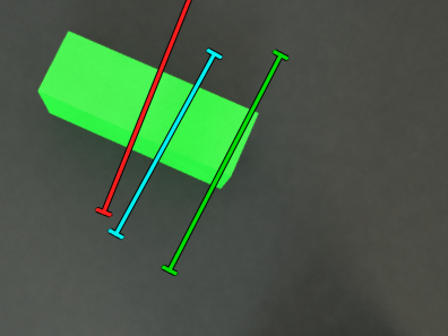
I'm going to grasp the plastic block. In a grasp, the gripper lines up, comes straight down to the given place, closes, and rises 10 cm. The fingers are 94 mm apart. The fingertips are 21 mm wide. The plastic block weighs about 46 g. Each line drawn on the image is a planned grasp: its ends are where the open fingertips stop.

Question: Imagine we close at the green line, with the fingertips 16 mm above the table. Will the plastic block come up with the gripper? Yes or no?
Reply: Yes
